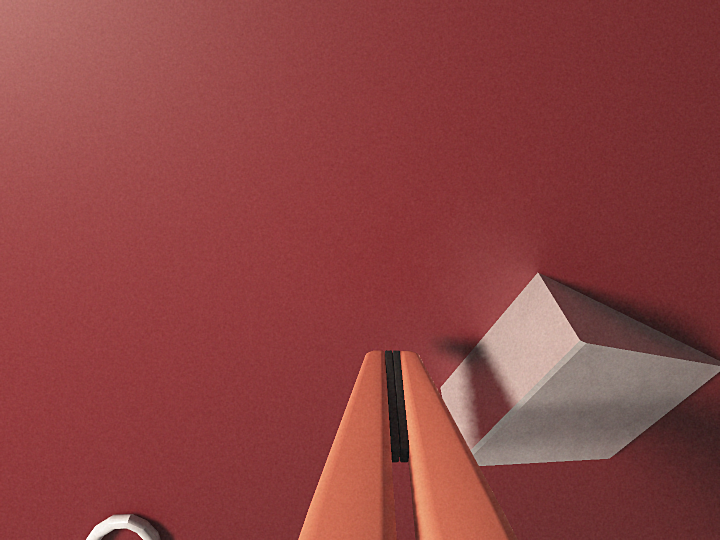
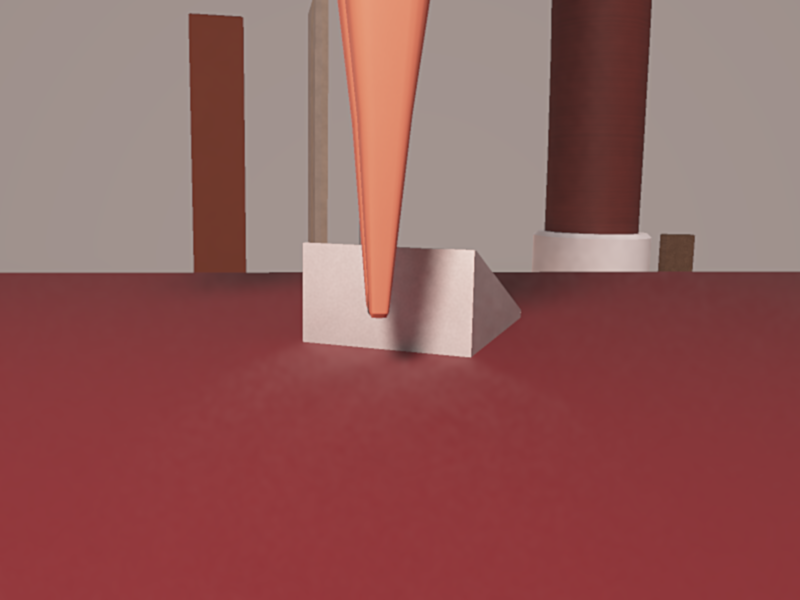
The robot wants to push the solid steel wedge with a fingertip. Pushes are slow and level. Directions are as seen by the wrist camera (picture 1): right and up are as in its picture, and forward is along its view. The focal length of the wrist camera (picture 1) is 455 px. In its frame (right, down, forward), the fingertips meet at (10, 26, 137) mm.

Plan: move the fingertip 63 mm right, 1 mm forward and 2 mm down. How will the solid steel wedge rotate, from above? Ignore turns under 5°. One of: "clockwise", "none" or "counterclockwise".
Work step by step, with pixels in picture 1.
The push goes from (392, 355) to (599, 361).
In picture 1, it goes mostly right.
The center of mass is at (564, 387). Projected to the push's height, it's at (570, 399).
The push's line passes above the center of mass.
Pushing right, above the center of mass, turns it clockwise.
Answer: clockwise
